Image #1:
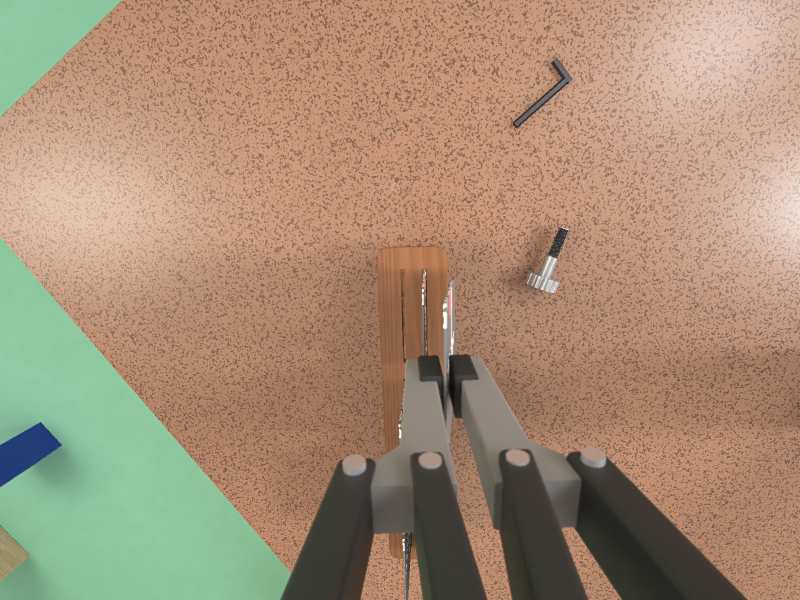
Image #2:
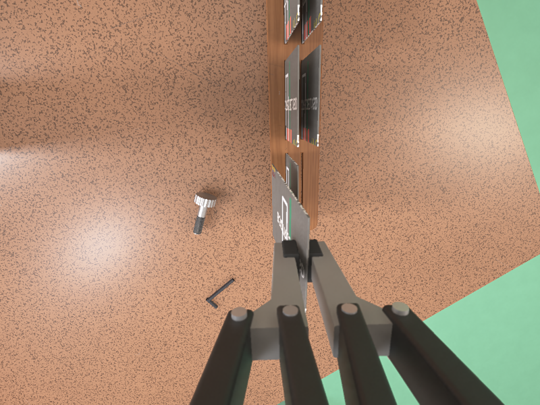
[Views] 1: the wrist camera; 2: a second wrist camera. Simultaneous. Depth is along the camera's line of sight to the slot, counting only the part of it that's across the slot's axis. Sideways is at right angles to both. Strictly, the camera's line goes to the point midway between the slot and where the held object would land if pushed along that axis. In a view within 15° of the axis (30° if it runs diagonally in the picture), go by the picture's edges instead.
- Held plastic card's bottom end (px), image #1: (453,331)
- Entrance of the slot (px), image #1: (403,317)
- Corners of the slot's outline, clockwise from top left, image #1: (401,271), (403,271), (406,360), (404,360)
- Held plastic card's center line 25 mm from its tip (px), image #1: (452,343)
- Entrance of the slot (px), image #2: (301,186)
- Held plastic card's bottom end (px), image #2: (272,200)
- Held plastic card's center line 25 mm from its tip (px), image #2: (279,215)
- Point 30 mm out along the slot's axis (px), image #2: (309,196)
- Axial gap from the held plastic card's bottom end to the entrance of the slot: 30.8 mm
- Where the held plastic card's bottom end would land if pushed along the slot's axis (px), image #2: (269,189)
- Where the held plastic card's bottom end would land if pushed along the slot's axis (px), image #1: (450,314)
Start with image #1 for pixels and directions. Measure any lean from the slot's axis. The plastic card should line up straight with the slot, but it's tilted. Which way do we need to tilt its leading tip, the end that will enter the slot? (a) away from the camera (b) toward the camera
b
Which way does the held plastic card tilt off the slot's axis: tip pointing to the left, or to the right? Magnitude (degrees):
5° right
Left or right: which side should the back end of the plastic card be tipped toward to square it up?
Right
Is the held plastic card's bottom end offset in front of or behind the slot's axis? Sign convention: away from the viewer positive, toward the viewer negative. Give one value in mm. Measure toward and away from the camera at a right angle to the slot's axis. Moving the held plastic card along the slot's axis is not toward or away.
-2.3
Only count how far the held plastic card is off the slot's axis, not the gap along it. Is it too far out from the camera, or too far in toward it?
Too far in toward the camera, 2.3 mm.
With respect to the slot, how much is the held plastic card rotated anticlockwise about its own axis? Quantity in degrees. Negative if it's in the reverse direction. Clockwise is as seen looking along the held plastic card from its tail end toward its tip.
0
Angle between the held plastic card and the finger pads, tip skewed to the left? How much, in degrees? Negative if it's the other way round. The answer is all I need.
-9
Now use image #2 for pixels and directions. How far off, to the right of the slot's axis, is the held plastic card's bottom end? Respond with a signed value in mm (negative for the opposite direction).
-24.5
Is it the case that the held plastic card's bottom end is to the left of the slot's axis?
Yes
